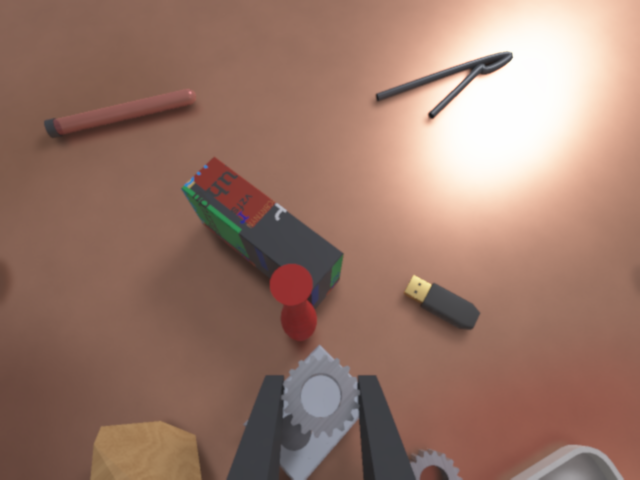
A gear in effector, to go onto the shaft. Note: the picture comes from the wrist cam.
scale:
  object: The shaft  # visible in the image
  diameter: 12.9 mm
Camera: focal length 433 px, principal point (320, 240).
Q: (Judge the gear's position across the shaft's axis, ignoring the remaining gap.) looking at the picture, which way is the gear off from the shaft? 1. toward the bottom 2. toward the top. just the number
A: 2
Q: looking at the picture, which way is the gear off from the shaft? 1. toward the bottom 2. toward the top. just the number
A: 2
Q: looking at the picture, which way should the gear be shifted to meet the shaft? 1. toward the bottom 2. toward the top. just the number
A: 1
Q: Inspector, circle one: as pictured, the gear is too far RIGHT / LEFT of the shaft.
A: Right
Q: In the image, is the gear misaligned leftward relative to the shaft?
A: No
